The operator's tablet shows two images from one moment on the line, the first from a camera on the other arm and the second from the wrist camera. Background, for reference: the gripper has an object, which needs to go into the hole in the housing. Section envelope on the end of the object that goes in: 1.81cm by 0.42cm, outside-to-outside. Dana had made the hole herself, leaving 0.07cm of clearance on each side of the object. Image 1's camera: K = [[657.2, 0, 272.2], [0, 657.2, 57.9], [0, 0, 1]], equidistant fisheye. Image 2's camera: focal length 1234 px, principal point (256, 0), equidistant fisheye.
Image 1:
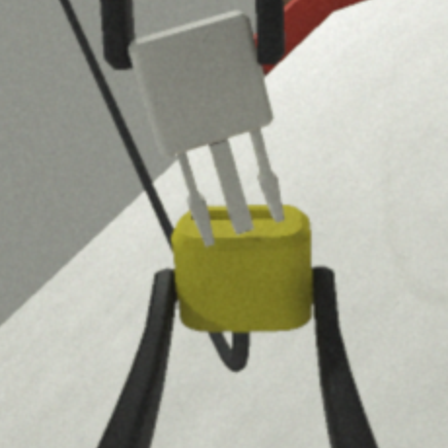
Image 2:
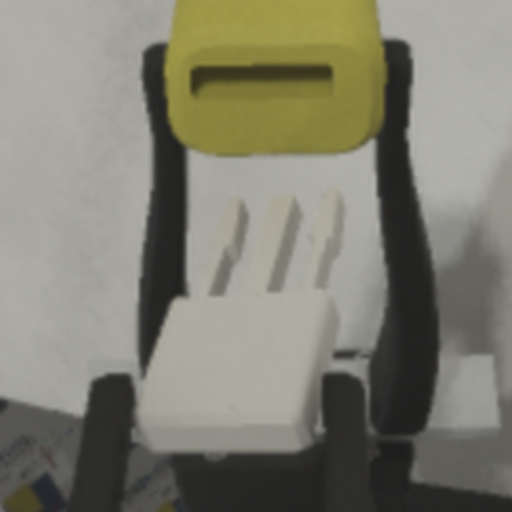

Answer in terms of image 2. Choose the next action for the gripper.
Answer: Swing the object's tail end 11° to the right and 6° nearer to the camera, pivoting on its tip. Turn it 15° clockwise, as seen from its tail end. Move the object 4 mm to the left and 17 mm nearer to the camera. Then push it straight in.
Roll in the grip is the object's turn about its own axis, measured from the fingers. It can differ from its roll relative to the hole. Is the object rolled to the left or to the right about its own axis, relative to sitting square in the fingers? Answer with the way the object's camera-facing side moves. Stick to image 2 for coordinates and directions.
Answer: left
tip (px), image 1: (243, 228)
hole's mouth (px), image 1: (234, 214)
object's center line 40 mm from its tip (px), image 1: (188, 35)
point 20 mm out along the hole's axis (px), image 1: (229, 129)
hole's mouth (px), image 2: (261, 82)
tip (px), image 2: (287, 203)
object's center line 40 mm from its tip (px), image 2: (220, 428)
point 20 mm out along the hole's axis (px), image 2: (258, 169)
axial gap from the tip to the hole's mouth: 5 mm
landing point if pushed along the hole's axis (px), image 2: (287, 184)
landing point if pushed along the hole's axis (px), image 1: (244, 249)
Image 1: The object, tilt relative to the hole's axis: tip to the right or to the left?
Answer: right
